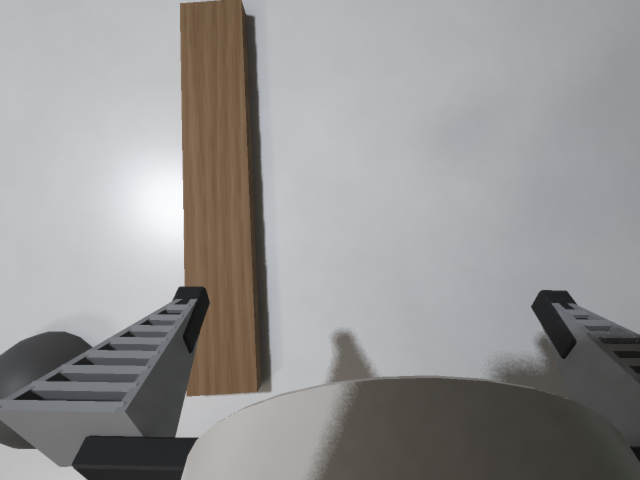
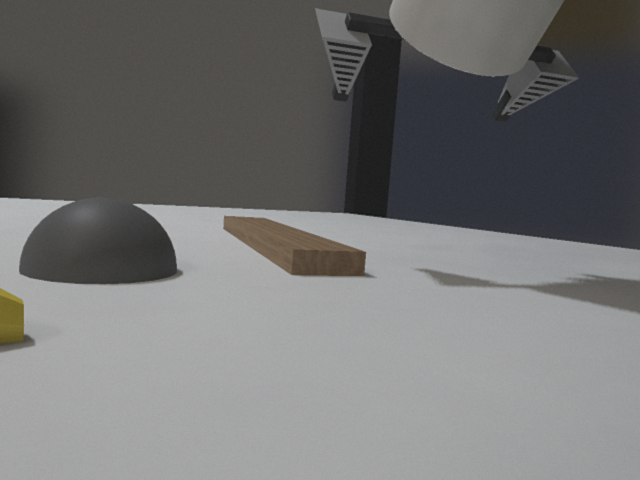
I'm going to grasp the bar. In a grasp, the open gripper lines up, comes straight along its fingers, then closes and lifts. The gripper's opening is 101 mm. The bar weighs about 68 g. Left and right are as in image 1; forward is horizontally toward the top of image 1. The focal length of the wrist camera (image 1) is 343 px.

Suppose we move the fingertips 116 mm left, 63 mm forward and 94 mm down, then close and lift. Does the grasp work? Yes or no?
No

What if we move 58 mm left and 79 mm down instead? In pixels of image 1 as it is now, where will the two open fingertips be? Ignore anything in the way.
(151, 289) and (336, 291)

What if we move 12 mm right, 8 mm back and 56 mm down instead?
(273, 308) and (489, 310)

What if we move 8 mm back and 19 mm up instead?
(182, 329) and (581, 335)

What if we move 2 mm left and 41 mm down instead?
(235, 291) and (471, 293)

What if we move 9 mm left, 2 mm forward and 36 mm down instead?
(216, 285) and (460, 288)

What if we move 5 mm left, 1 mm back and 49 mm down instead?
(234, 291) and (457, 294)

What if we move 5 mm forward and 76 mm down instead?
(257, 279) and (447, 281)

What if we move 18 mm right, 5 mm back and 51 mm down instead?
(285, 301) and (507, 304)
